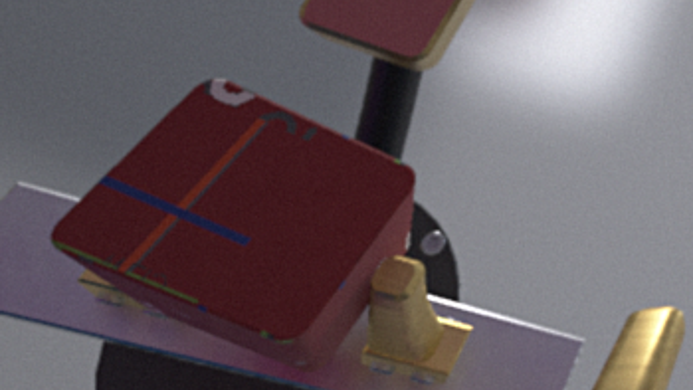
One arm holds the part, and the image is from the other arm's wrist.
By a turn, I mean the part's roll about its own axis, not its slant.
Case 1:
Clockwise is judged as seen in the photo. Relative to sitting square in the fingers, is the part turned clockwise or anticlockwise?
clockwise

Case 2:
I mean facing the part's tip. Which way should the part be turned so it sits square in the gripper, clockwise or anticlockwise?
anticlockwise
